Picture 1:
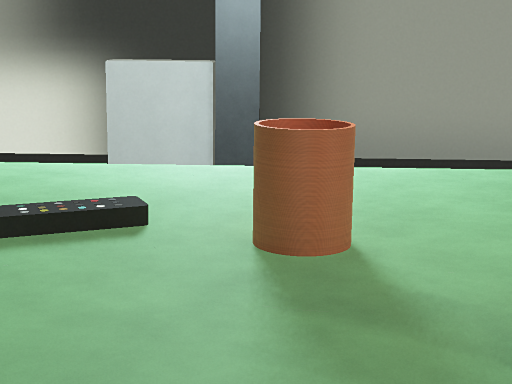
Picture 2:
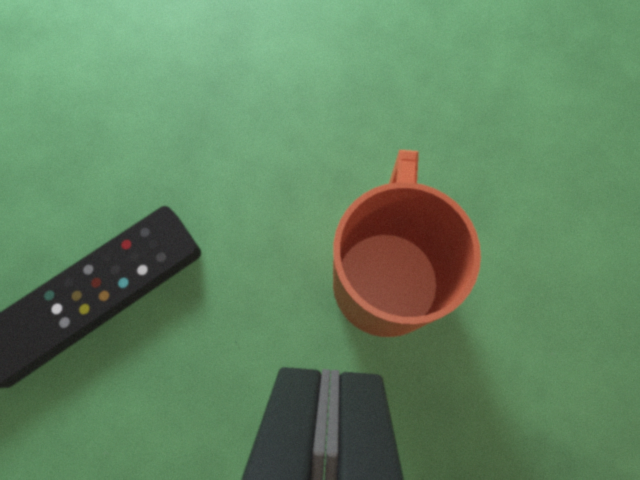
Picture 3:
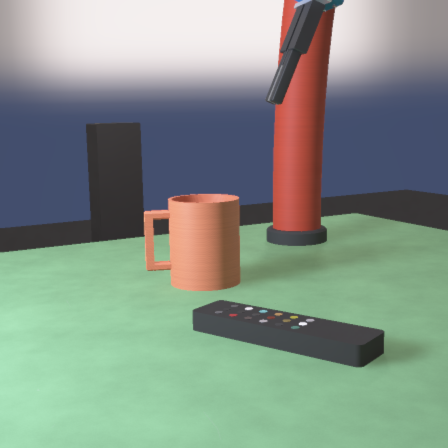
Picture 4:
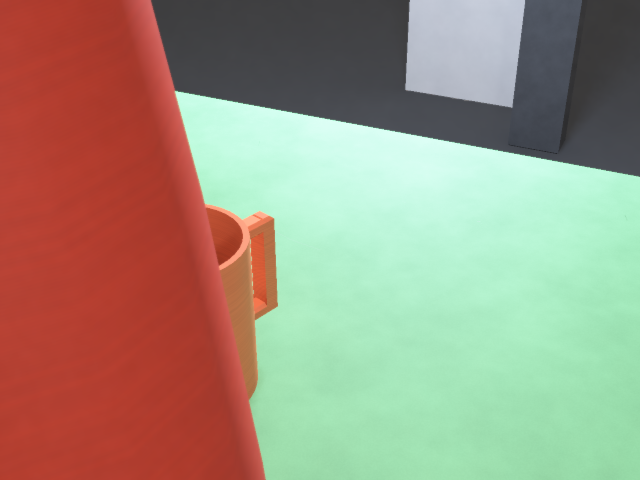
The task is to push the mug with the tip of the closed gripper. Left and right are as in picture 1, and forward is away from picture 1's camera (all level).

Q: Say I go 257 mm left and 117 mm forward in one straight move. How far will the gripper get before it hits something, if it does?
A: All the way
